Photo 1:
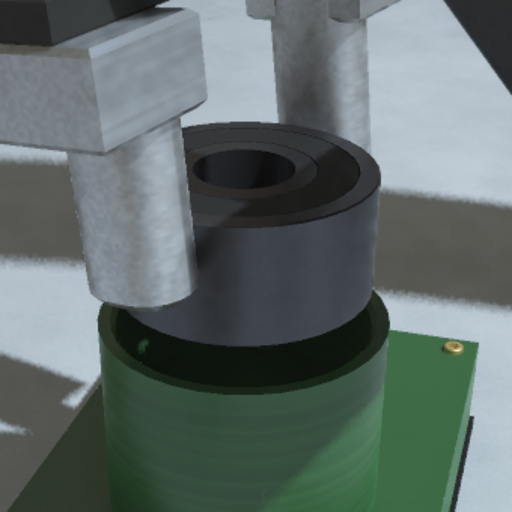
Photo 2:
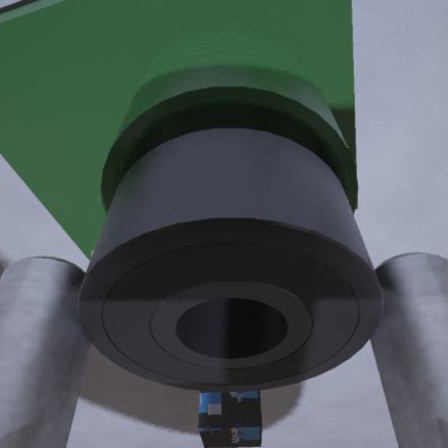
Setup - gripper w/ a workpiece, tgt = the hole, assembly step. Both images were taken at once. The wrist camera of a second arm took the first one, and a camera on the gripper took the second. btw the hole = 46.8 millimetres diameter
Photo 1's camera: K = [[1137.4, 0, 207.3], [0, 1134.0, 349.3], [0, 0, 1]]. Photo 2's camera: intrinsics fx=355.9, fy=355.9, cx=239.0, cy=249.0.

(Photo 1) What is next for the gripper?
It's lined up and straight, so slide it straight in.
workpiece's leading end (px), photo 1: (243, 279)
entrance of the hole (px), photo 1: (243, 314)
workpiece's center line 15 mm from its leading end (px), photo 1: (243, 203)
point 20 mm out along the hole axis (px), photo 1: (243, 214)
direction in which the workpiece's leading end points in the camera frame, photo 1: [0.01, 0.85, 0.52]
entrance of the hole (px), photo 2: (230, 214)
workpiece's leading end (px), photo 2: (231, 237)
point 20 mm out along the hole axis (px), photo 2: (231, 288)
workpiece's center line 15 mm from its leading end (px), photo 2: (231, 298)
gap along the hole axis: 7 mm
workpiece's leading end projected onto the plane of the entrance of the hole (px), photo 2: (230, 214)
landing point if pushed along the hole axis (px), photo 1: (243, 314)
